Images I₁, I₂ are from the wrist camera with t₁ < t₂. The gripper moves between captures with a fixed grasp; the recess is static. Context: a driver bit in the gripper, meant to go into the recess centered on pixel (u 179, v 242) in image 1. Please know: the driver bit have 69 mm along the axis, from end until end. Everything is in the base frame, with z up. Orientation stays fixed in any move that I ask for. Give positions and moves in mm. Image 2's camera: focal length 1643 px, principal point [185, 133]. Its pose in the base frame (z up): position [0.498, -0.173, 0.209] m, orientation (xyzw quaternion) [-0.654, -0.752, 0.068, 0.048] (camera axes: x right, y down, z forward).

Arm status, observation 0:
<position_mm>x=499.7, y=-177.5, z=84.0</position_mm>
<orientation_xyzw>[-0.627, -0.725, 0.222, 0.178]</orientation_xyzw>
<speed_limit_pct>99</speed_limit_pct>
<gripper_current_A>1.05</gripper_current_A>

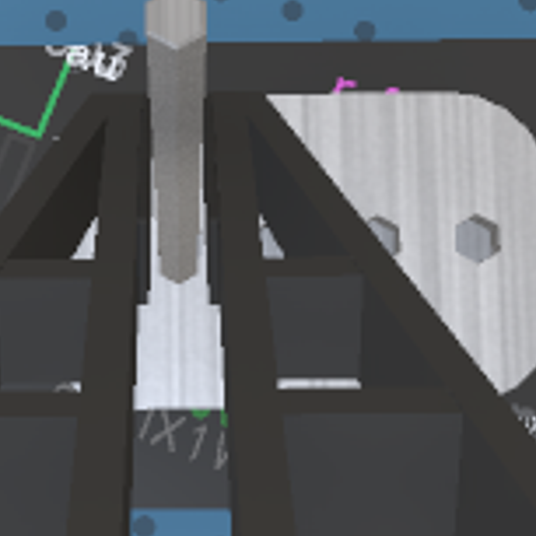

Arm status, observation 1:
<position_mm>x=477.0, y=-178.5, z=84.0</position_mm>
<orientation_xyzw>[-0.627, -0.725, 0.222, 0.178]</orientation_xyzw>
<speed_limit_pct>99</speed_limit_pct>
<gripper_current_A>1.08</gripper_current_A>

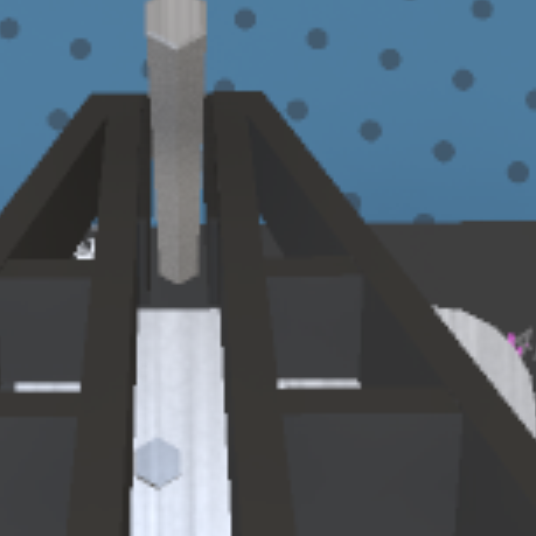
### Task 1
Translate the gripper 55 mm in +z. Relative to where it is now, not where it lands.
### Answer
x=0.0, y=0.0, z=55.0
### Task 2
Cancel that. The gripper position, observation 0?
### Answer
x=499.7, y=-177.5, z=84.0
